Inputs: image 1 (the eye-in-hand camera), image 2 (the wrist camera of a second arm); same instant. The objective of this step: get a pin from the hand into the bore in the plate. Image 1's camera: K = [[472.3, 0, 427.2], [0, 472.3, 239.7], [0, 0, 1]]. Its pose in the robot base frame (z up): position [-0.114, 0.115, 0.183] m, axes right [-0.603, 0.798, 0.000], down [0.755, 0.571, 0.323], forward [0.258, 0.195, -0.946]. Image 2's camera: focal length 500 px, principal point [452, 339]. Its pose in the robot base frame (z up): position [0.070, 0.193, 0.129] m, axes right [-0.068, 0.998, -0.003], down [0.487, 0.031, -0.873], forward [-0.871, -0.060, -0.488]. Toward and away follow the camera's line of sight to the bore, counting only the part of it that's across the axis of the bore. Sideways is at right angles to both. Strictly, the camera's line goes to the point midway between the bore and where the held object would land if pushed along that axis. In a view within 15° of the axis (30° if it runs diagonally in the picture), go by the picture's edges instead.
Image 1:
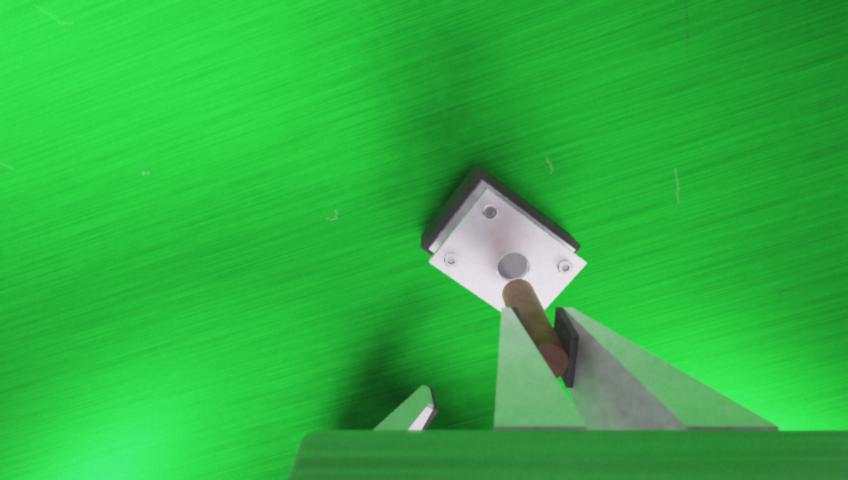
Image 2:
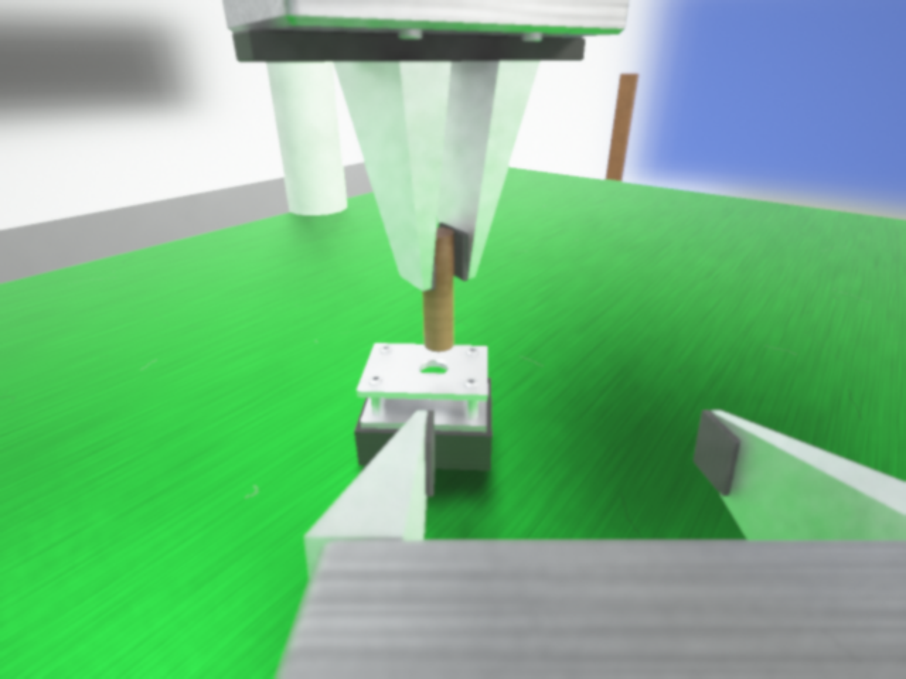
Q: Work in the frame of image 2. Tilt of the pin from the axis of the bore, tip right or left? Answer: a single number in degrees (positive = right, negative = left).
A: 0.0
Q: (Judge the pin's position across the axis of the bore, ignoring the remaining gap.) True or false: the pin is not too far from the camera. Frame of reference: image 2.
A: True
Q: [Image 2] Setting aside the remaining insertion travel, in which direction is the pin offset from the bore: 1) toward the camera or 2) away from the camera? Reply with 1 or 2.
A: 1
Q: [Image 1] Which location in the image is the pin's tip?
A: [517, 293]
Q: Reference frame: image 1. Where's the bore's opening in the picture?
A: [513, 267]
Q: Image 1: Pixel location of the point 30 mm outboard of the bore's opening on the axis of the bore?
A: [531, 307]
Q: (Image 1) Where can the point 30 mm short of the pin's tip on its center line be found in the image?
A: [538, 342]
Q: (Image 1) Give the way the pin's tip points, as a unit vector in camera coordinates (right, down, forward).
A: [0.00, -0.32, 0.95]
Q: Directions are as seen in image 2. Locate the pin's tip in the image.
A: [439, 344]
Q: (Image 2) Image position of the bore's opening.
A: [433, 367]
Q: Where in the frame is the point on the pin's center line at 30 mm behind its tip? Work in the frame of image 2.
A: [437, 262]
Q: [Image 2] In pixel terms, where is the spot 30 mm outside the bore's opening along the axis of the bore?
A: [431, 291]
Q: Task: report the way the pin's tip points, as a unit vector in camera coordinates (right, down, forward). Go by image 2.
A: [0.00, 0.87, 0.49]
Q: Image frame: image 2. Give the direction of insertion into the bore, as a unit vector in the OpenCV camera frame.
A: [0.00, 0.87, 0.49]
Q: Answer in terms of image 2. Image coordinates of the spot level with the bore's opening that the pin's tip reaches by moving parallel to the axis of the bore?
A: [439, 373]
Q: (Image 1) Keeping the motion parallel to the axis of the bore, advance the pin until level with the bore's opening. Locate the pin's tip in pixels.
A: [511, 279]
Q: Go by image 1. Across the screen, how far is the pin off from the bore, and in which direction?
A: 2.0 mm to the left
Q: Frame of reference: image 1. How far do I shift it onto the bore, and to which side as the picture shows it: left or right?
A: 2.0 mm to the right
